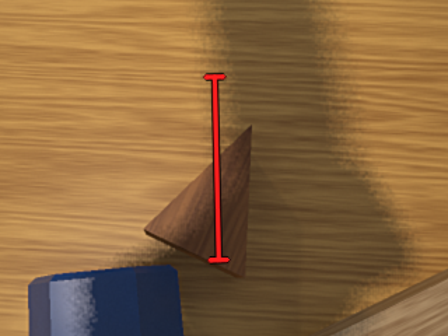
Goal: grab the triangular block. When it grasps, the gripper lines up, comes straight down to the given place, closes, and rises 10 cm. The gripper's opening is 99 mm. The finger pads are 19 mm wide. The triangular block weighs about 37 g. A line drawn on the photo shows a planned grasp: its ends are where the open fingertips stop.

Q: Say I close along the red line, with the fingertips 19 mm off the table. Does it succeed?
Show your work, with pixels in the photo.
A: Open fingertips: (218, 260) and (214, 76)
Way in: a finger hits the triangular block at (238, 261).
Answer: No.
